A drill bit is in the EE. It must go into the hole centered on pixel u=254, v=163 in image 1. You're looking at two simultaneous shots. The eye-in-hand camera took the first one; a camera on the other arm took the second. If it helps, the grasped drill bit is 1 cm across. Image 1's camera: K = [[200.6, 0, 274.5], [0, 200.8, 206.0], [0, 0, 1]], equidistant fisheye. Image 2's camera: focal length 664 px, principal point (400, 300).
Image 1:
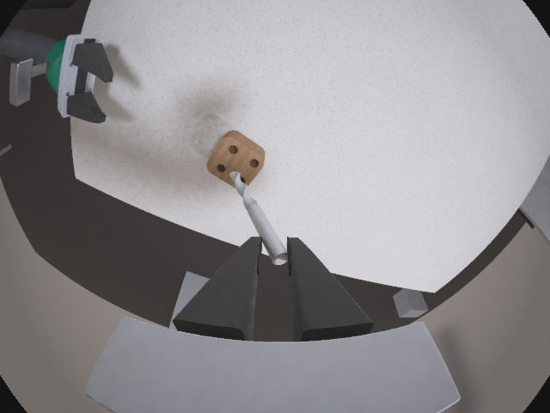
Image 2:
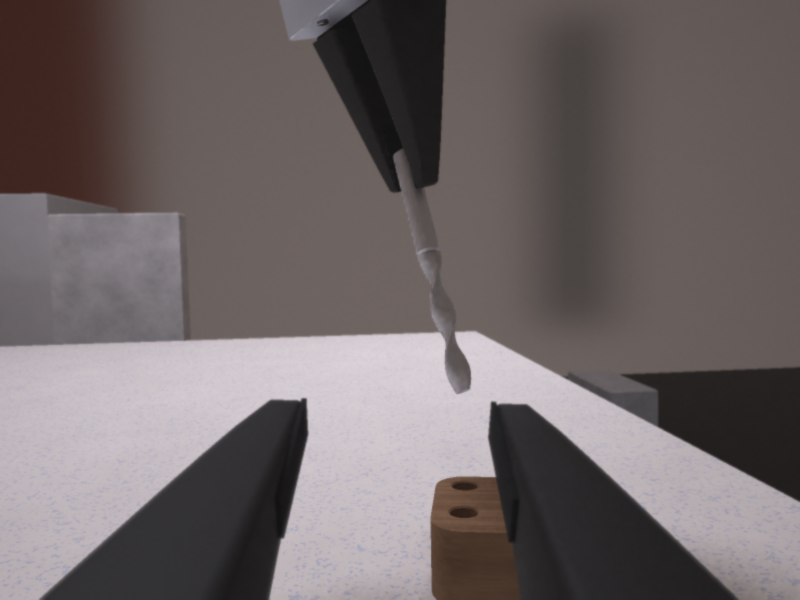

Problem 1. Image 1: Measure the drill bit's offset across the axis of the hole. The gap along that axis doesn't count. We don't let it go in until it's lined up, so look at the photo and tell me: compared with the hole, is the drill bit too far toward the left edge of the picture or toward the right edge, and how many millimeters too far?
Toward the left edge, 16.3 mm

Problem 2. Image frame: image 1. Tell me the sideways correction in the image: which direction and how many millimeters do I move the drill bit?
Right, 16.3 mm

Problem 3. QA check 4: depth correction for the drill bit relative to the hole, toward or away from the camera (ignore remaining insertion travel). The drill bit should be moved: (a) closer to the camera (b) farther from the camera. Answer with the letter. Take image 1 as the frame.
b

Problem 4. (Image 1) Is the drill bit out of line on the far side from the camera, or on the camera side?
On the camera side, 4.9 mm.

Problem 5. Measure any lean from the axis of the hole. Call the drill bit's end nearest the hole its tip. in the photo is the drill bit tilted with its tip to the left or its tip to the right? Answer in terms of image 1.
left
